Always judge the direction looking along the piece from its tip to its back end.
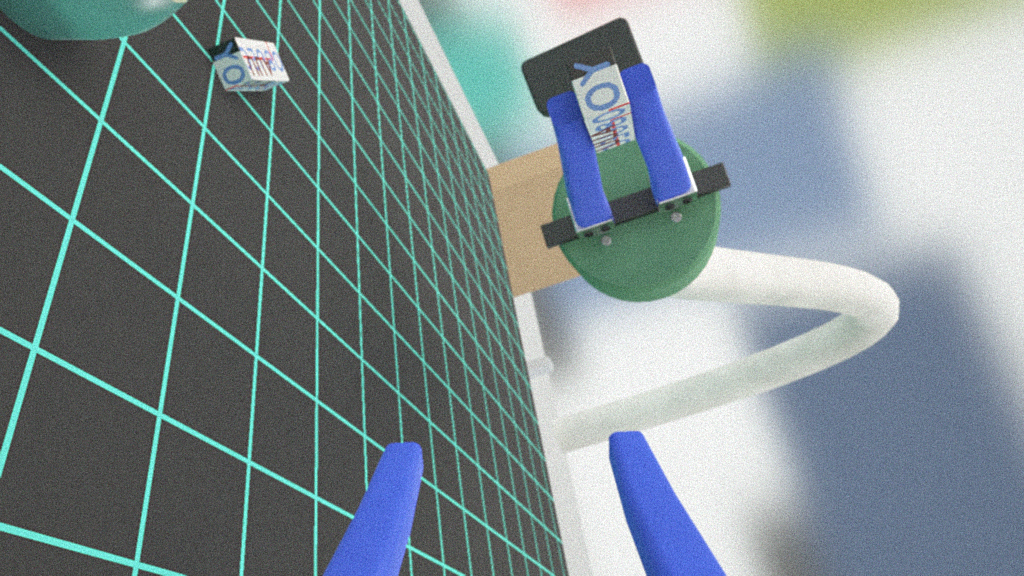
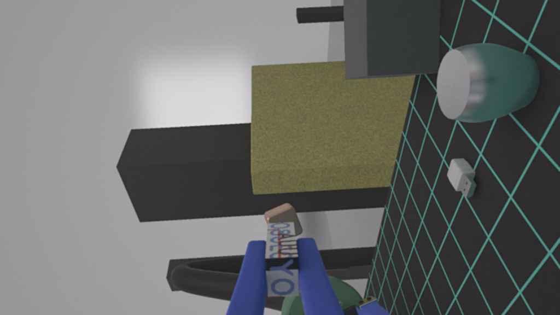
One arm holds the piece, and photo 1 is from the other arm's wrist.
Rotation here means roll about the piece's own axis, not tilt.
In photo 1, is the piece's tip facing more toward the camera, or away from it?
Toward
